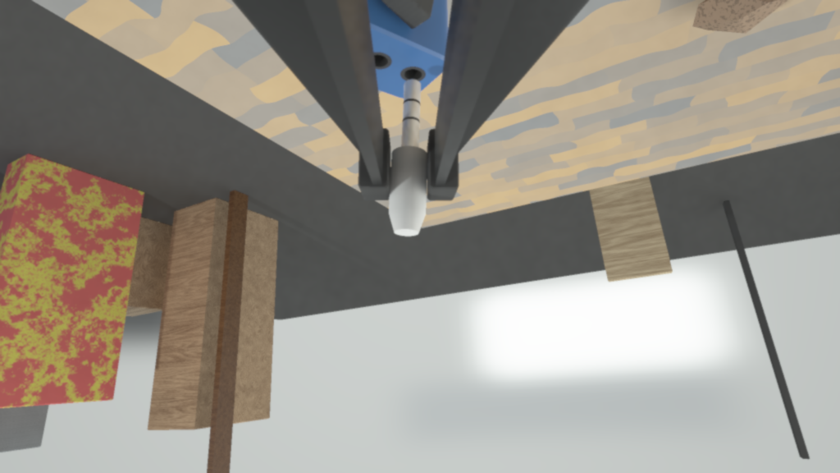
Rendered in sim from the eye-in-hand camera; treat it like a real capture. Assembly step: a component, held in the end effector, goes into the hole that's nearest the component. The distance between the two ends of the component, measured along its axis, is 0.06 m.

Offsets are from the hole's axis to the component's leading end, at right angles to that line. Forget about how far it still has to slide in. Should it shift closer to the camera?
No

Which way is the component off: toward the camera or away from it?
Toward the camera, 4 mm.

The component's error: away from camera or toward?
Toward the camera.

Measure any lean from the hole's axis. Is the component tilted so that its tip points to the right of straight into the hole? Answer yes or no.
yes

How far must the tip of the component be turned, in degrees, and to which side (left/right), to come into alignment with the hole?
2 degrees, left
